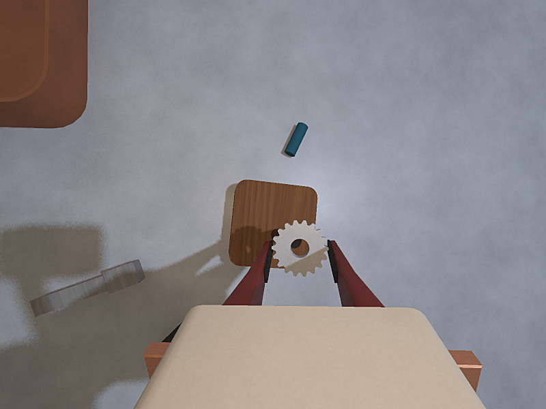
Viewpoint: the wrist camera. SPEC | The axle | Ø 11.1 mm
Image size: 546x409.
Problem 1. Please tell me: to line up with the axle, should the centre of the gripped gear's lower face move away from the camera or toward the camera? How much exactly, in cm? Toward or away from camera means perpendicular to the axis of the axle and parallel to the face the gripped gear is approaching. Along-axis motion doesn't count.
Toward, 0.33 cm

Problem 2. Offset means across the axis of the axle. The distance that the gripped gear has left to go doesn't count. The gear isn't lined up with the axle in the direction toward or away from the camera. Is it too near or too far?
Too far

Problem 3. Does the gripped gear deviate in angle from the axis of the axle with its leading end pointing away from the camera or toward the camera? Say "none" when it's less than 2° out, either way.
Away

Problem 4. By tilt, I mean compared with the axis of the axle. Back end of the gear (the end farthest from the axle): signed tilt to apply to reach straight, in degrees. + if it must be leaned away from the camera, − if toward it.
15°

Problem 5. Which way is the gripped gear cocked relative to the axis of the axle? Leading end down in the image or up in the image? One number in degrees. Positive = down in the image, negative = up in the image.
-6

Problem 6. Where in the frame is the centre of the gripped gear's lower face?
(299, 246)

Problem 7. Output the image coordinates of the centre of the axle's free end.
(293, 240)

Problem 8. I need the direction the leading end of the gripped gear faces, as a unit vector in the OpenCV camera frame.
[0.10, 0.05, 0.99]

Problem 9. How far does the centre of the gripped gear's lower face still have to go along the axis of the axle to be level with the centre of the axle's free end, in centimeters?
0.64 cm

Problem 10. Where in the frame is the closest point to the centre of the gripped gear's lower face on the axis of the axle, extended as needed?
(296, 240)

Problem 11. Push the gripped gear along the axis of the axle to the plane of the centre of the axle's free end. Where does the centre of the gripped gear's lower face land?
(297, 245)
